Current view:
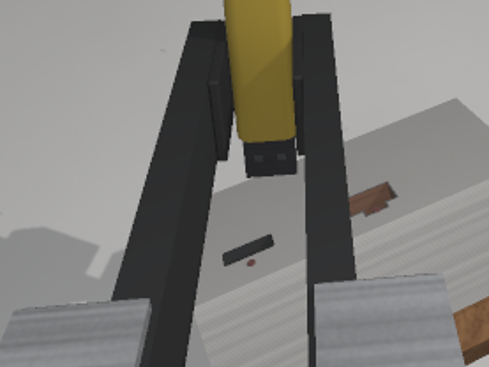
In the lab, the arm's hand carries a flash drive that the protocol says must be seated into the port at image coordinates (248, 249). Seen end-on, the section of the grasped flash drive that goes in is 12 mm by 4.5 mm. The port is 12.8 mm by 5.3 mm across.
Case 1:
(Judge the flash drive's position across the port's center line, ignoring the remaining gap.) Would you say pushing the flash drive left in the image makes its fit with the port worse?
No

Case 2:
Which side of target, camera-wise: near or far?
Near.

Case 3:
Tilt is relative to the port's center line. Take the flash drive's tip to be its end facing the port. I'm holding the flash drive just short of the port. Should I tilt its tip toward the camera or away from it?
Toward the camera.

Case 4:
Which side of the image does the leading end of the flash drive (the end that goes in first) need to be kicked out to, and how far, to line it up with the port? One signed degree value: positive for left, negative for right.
-9°

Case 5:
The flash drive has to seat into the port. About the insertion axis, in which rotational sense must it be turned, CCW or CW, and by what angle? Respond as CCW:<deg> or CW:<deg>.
CCW:14

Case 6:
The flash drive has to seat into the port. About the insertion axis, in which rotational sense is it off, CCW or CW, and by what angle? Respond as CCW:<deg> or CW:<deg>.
CW:14
